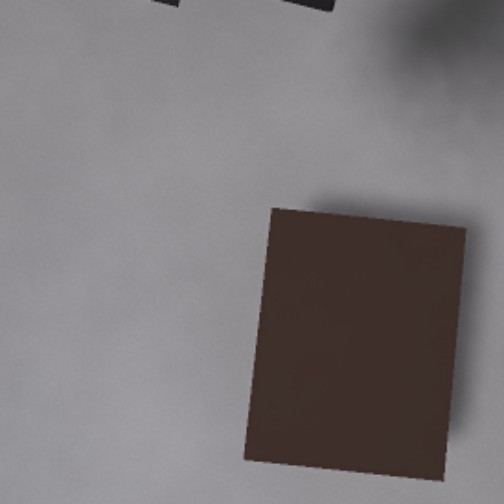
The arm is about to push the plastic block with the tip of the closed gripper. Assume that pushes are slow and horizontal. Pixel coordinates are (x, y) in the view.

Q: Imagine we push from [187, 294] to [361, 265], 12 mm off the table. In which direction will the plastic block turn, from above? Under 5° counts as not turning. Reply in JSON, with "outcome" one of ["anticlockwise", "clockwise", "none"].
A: {"outcome": "clockwise"}
